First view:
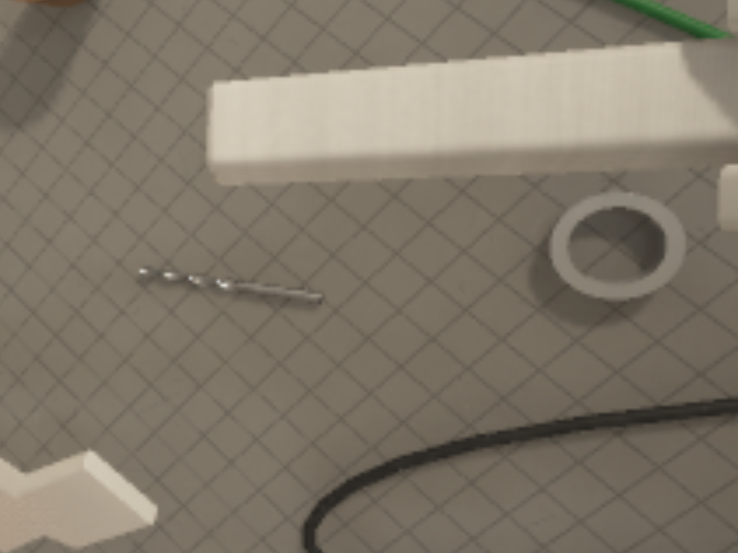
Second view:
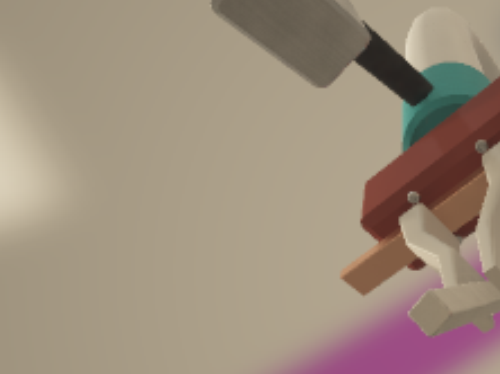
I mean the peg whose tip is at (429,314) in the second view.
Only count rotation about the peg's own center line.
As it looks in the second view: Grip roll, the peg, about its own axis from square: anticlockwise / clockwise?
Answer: Anticlockwise
